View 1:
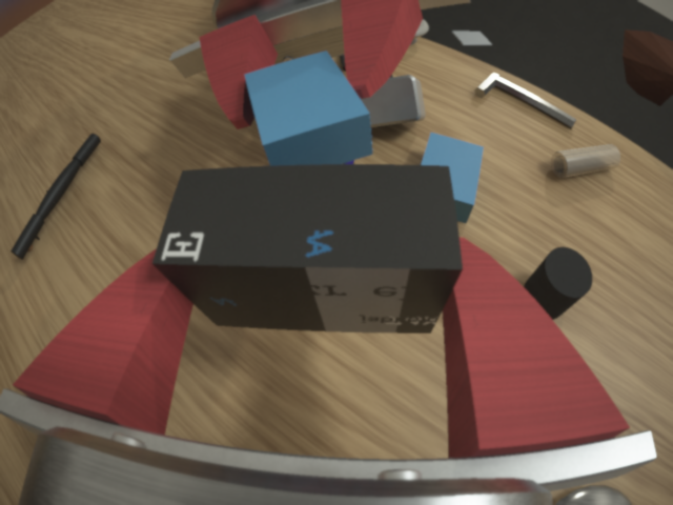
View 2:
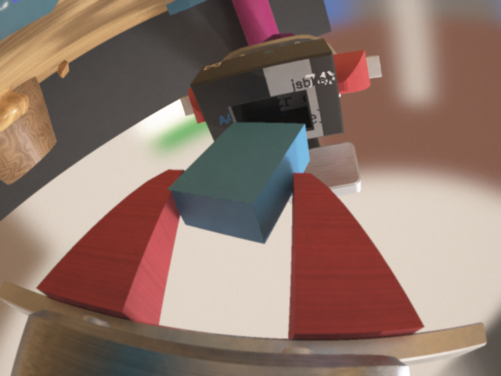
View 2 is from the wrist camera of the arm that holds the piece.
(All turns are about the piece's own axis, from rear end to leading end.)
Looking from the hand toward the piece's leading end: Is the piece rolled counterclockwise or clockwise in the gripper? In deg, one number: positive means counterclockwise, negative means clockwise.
12
